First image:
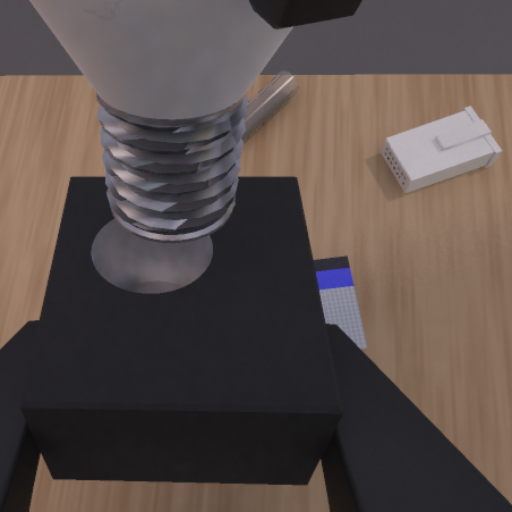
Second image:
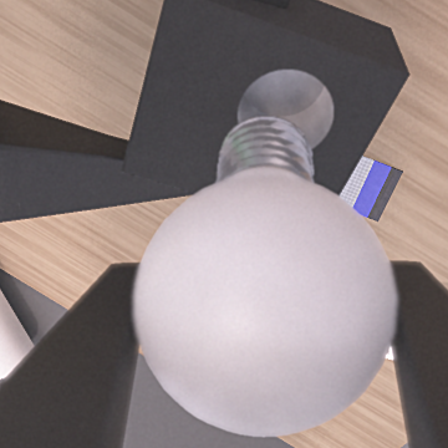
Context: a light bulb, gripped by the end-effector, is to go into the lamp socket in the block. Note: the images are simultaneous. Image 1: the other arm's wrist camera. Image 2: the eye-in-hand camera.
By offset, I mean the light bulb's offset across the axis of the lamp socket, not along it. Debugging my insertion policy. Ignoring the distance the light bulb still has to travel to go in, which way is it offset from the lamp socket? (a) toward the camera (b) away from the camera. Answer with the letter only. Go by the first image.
a
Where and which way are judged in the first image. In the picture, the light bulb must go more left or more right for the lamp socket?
More left
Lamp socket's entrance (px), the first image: (152, 248)
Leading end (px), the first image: (171, 202)
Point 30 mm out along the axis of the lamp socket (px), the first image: (142, 41)
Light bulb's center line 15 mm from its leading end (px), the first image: (171, 93)
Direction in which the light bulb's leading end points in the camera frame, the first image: [0.02, 0.59, 0.80]
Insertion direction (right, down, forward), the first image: [0.02, 0.60, 0.80]
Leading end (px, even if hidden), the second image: (265, 155)
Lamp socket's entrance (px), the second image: (285, 115)
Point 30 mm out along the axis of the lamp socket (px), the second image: (291, 209)
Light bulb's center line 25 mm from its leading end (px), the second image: (264, 243)
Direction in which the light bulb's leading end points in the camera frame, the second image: [0.06, -0.70, 0.71]
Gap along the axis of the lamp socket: 11.0 mm
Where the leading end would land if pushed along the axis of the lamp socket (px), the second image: (265, 125)
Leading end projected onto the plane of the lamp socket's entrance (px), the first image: (172, 262)
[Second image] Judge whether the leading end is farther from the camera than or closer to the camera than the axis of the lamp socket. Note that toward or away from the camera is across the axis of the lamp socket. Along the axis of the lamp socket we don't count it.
Farther
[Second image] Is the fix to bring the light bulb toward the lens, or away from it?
Toward the lens, 1.7 mm.
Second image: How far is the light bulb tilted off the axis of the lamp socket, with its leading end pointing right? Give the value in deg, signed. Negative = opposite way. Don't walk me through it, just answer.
0.7
